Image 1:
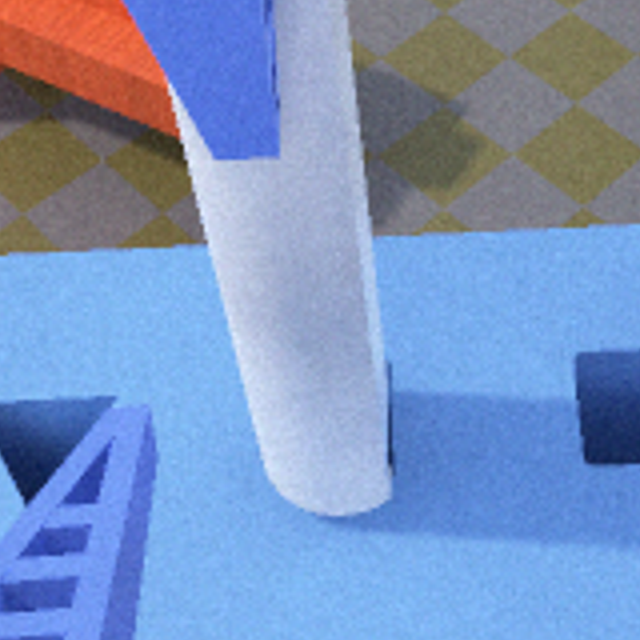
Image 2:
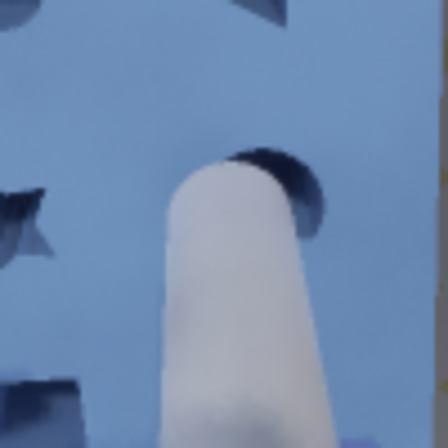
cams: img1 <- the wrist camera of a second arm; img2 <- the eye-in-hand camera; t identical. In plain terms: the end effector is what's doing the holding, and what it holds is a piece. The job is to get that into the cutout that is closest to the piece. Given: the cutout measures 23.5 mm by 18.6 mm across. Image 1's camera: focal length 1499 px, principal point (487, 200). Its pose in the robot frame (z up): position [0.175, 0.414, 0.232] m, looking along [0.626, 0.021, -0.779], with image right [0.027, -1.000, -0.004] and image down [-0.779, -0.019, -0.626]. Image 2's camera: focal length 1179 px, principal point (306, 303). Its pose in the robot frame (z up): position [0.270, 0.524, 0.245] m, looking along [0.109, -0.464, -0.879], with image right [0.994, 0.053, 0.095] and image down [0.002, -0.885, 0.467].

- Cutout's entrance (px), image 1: (344, 420)
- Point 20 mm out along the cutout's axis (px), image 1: (332, 343)
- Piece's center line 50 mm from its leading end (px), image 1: (306, 223)
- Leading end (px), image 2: (230, 220)
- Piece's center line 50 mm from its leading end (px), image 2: (241, 360)
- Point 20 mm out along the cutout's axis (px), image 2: (268, 255)
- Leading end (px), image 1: (342, 441)
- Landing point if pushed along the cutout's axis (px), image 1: (344, 456)
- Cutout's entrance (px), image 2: (261, 208)
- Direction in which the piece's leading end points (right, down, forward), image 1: [0.01, 0.62, 0.78]
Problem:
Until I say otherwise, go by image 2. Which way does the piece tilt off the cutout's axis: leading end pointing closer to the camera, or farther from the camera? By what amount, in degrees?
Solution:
0°
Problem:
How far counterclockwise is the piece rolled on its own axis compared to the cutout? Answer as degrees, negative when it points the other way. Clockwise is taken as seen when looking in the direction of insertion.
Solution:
0
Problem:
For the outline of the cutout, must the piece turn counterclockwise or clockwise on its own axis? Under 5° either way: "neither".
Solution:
neither
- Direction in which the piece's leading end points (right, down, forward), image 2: [-0.09, -0.47, 0.88]
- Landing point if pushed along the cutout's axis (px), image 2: (229, 211)
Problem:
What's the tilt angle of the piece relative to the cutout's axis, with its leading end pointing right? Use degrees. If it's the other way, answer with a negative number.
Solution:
0
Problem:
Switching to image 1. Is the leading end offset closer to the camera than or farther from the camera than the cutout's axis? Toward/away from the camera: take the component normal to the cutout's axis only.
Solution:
Closer
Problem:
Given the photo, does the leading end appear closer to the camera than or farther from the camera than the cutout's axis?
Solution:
Closer
